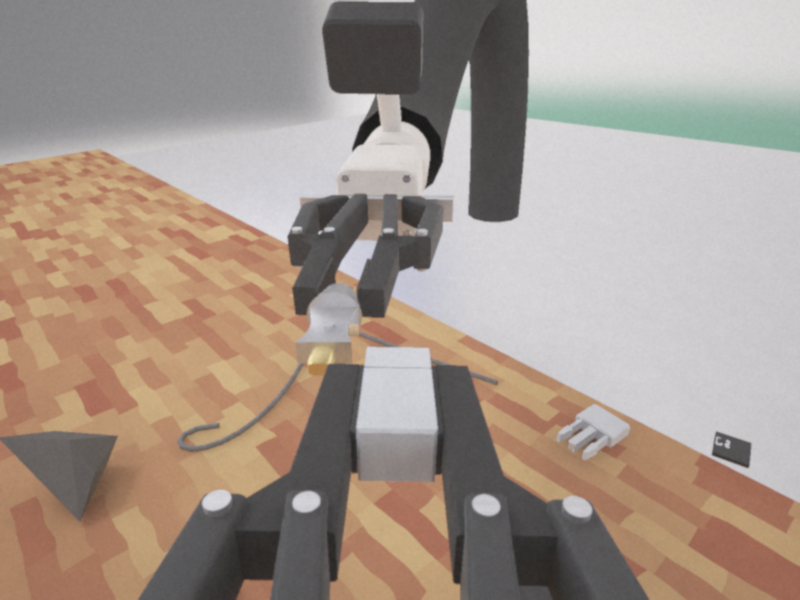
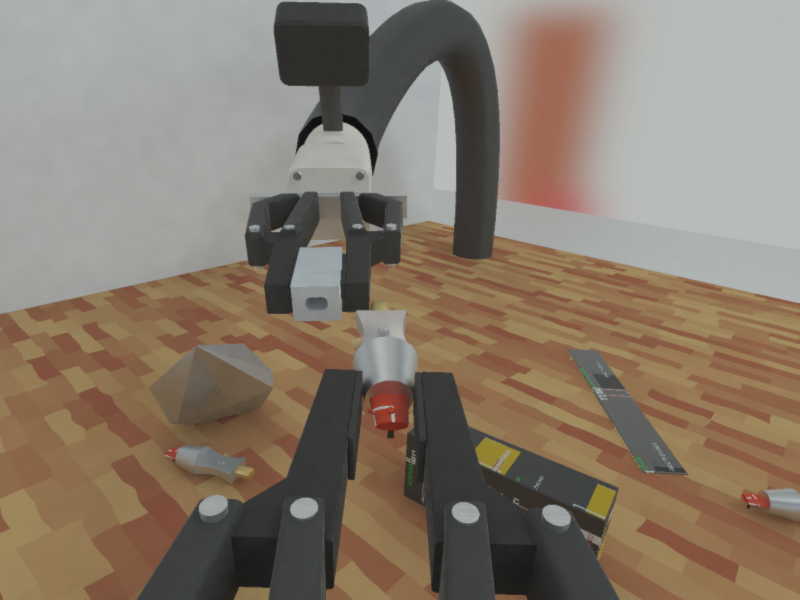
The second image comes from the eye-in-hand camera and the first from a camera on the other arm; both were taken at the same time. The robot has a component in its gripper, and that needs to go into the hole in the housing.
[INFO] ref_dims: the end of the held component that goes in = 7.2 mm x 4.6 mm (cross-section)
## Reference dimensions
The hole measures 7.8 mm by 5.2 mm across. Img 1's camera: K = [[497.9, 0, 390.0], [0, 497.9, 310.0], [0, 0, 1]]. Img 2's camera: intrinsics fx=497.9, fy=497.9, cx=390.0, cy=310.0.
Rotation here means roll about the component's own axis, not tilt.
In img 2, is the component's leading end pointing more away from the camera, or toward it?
Away

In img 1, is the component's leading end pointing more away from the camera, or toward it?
Toward
